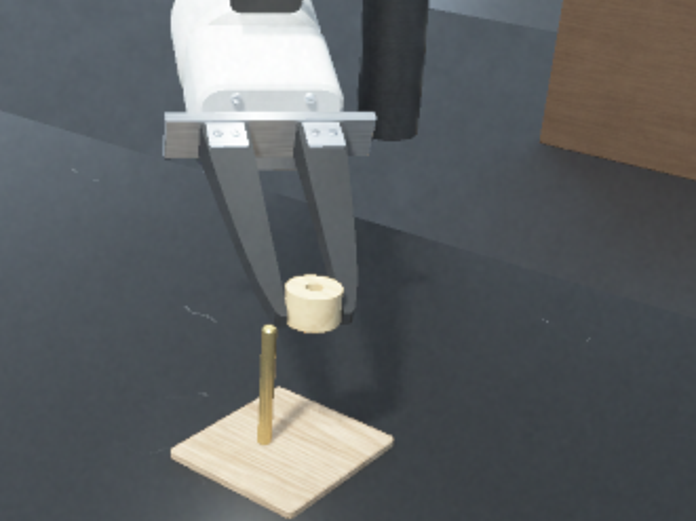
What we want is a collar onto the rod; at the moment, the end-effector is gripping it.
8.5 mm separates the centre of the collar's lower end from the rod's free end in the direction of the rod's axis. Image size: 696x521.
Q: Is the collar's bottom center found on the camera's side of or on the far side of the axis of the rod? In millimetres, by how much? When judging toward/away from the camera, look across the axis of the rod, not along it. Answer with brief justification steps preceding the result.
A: Bottom at (312, 320), rod at (269, 327)
Gap along the axis ≈ 8.5 mm
Pushed straight on, it lands at (310, 339)
Its miss has a component of 9.0 px towards the camera
Scale that way ≈ 1.12 px/mm
Offset = 9.0 / 1.12 = 8.0 mm
Answer: 8.0 mm to the camera's side
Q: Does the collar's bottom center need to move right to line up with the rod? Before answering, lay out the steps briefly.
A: Bottom at (312, 320), rod at (269, 327)
Gap along the axis ≈ 8.5 mm
Pushed straight on, it lands at (310, 339)
Its miss has a component of 41.6 px right
Scale that way ≈ 2.45 px/mm
Offset = 41.6 / 2.45 = 17.0 mm
Answer: No
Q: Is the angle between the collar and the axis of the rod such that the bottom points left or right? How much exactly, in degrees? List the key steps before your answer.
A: Bottom at (312, 320)
10 mm back along its center line: (313, 297)
If it were straight, that would be at (313, 297)
The difference has a component of 0.0 px left
At about 2.51 px/mm, that's 0.0 / 2.51 = 0.0 mm
Its rear end leans asin(0.0 / 10) = 0° that way
Answer: 0°
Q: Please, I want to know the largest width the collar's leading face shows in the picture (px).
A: 56
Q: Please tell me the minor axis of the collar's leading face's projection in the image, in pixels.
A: 25
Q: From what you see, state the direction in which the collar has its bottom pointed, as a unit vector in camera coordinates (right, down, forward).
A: [-0.06, 0.87, 0.49]
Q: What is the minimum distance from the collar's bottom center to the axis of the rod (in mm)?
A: 18.8
